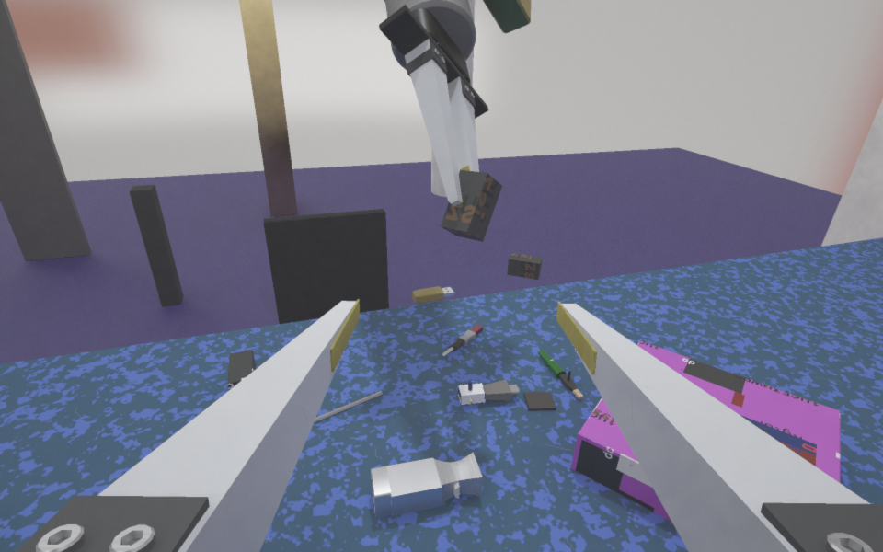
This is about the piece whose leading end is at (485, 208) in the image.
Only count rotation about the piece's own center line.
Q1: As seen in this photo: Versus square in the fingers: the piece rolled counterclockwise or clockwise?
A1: Counterclockwise
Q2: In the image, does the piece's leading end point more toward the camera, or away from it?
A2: Toward
